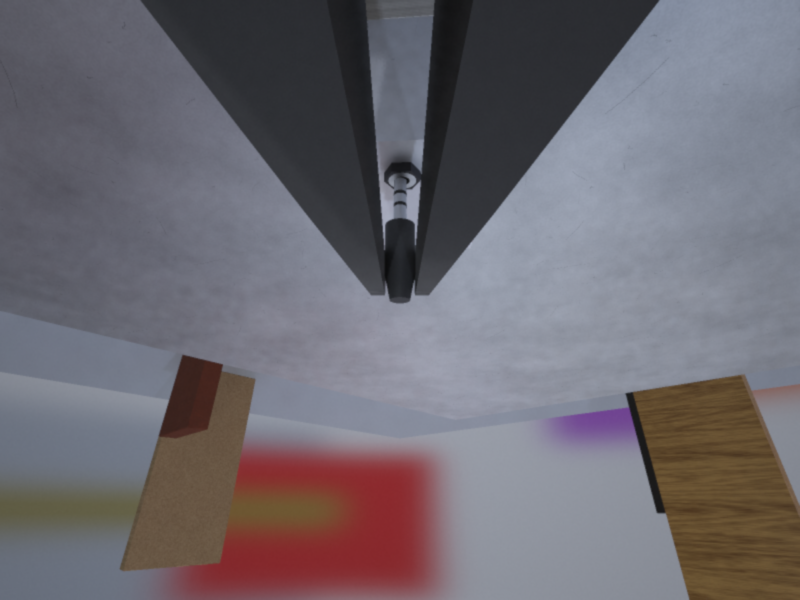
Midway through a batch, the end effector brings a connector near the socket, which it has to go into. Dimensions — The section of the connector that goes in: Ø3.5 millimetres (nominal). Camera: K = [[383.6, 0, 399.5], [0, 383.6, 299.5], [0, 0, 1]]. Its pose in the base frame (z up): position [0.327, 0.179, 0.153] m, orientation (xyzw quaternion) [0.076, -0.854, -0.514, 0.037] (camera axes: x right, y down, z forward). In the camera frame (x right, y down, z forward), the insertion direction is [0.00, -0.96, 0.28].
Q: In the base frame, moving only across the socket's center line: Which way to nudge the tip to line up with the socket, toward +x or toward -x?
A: -x

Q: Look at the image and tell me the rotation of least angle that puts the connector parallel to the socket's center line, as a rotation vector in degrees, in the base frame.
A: [-2, 0, 0]

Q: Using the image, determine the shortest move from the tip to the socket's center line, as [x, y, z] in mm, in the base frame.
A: [-0.7, 0.6, -0.1]

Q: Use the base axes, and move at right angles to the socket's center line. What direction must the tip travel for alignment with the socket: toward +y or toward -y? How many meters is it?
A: +y, 0.0006 m

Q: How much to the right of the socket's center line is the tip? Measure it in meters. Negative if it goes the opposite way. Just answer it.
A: -0.0006

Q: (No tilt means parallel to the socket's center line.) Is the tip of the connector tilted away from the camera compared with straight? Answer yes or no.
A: yes

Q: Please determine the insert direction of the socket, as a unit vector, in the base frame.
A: [0.05, -0.20, -0.98]
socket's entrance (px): (402, 180)
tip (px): (400, 179)
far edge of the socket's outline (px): (402, 185)
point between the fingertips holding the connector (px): (400, 279)
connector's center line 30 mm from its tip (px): (399, 283)
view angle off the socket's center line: 57°
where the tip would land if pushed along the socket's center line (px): (400, 179)
